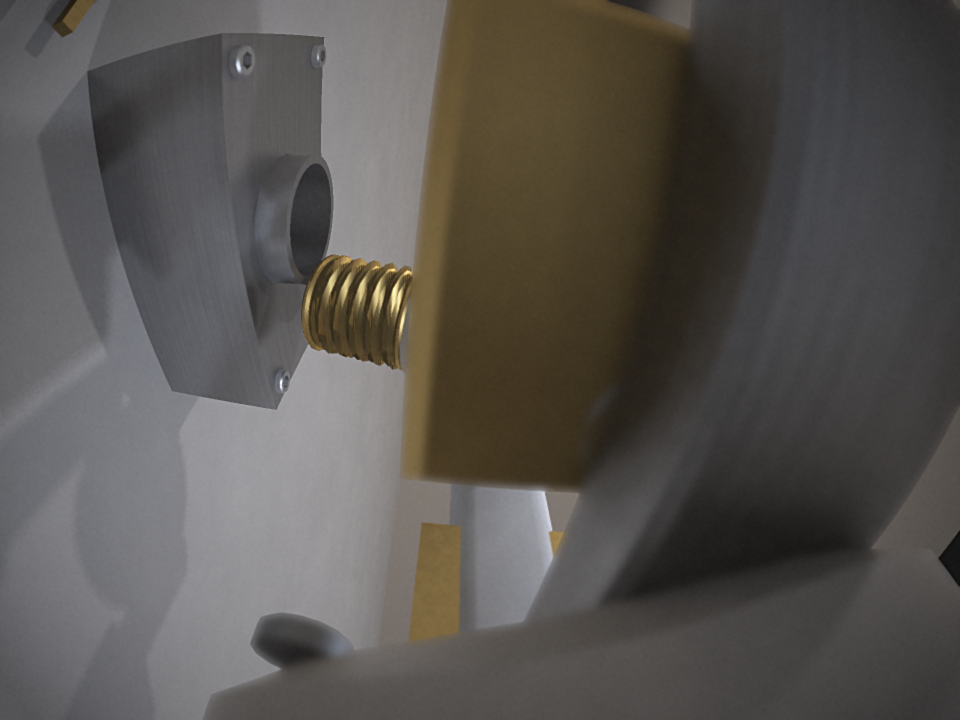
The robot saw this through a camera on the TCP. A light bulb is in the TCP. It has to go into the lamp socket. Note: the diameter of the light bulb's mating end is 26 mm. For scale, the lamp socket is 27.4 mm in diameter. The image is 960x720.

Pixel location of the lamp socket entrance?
[312, 219]

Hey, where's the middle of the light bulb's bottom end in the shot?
[324, 301]

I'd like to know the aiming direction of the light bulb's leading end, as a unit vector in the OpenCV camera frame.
[-0.97, -0.22, 0.10]

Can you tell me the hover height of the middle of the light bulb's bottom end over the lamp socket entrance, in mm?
2.4

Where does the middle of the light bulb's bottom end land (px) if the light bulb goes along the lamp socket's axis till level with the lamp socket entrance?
[316, 300]

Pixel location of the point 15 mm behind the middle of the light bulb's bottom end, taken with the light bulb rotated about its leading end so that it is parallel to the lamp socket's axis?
[380, 307]

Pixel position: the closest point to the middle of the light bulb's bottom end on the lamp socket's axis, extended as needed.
[322, 220]

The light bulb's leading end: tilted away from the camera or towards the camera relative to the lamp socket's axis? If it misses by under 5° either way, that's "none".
Away

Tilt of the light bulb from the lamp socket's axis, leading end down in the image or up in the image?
Up

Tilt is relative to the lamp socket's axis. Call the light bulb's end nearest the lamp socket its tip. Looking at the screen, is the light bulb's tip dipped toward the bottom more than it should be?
No

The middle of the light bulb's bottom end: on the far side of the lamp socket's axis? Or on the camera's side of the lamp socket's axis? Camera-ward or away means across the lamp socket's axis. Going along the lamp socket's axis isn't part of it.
Far side

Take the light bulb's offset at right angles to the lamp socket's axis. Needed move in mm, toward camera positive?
8.8 mm

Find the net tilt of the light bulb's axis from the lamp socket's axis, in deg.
11
